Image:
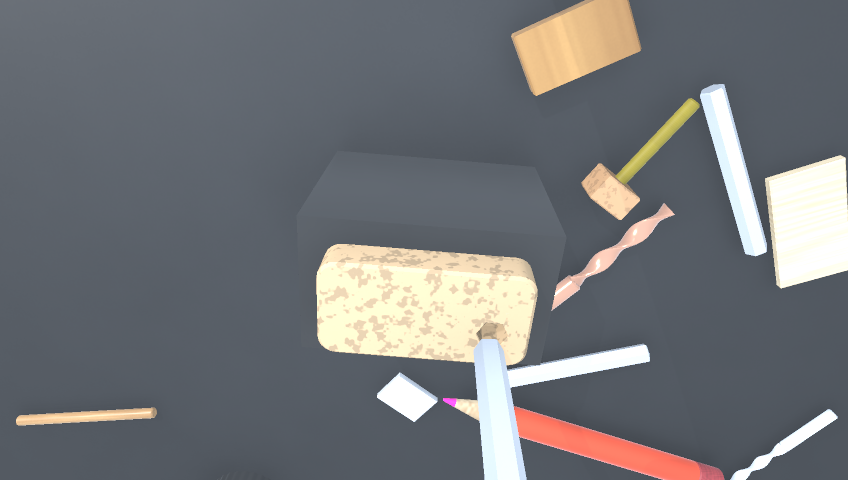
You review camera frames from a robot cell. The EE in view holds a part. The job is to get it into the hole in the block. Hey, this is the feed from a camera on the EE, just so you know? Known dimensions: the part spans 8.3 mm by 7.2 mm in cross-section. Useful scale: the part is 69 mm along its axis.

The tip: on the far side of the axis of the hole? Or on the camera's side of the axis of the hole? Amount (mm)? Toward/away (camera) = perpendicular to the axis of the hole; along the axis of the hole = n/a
Far side, 3.3 mm
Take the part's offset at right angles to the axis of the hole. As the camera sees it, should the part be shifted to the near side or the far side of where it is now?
the near side
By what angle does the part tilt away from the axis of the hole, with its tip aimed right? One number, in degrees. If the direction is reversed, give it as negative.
-0.9
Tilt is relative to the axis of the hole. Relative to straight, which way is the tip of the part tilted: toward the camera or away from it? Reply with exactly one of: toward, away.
away
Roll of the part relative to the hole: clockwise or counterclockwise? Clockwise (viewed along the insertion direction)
Counterclockwise
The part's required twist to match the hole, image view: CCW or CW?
CW
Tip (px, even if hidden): (488, 349)
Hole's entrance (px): (492, 335)
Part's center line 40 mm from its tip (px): (503, 459)
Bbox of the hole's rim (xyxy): [477, 323, 507, 347]
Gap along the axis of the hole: 1.6 mm
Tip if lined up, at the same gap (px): (492, 338)
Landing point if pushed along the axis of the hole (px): (487, 345)
